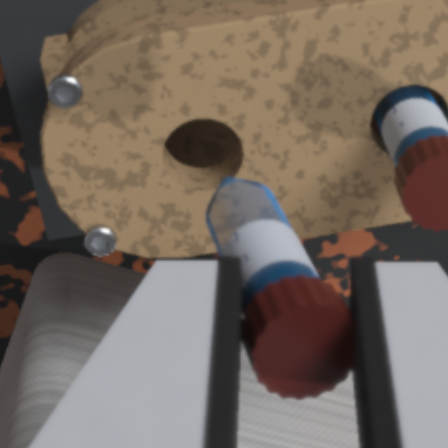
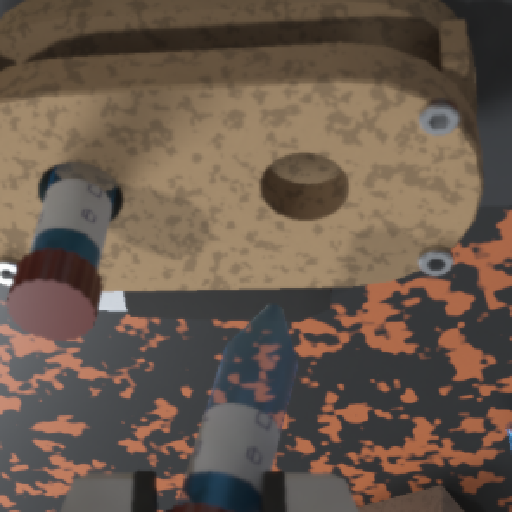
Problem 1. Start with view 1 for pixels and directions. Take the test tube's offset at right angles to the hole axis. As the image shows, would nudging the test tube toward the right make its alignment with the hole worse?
Yes
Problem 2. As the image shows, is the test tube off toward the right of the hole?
Yes
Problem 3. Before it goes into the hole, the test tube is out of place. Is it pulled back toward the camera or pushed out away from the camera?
Pulled back
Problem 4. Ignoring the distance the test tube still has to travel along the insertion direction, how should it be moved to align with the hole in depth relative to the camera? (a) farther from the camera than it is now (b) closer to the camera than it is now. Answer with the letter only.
a
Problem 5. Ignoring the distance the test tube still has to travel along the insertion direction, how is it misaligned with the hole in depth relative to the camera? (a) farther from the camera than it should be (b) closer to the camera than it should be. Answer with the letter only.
b
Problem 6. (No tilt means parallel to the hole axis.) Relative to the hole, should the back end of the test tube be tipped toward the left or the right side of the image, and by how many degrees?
Toward the left side, 8.3 degrees
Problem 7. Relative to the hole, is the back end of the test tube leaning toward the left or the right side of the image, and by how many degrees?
Toward the right side, 8.3 degrees
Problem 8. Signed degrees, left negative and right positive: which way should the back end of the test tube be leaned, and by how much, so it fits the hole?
-8.3°
